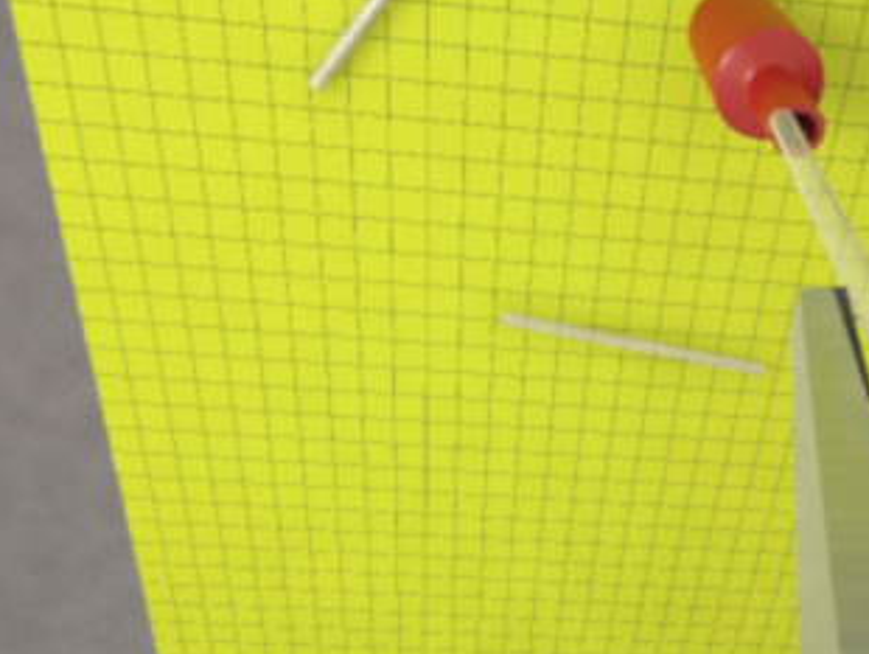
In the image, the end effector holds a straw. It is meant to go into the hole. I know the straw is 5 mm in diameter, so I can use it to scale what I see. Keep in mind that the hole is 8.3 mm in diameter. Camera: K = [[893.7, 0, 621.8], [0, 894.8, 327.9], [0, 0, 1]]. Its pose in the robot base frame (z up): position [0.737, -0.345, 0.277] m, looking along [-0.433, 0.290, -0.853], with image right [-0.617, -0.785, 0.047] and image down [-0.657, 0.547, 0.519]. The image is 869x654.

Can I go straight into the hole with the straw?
No. Tilt the straw's rear end 3 degrees right, pivoting on its tip. Move the straw 4.0 mm right and 2.6 mm down in the image. Then slide it straight in.
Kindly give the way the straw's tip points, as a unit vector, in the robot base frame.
[-0.04, -0.03, -1.00]
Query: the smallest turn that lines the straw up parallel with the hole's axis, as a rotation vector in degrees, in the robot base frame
[2, -2, 0]
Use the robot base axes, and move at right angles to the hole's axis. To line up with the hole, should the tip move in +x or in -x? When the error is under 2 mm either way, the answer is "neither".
-x
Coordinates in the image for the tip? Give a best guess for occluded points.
[781, 120]
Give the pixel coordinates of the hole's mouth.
[798, 131]
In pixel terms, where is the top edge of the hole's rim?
[800, 112]
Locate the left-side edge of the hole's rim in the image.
[779, 131]
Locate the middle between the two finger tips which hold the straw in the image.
[858, 303]
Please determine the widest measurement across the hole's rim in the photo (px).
40 px
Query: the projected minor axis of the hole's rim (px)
35 px
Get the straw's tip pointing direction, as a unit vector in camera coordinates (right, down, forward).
[0.00, -0.51, 0.86]
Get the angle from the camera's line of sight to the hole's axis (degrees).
23 degrees
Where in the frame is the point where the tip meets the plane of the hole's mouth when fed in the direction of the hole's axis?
[781, 119]
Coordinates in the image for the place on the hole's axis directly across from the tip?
[798, 131]
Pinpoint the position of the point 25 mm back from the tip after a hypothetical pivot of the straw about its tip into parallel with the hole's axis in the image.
[807, 162]
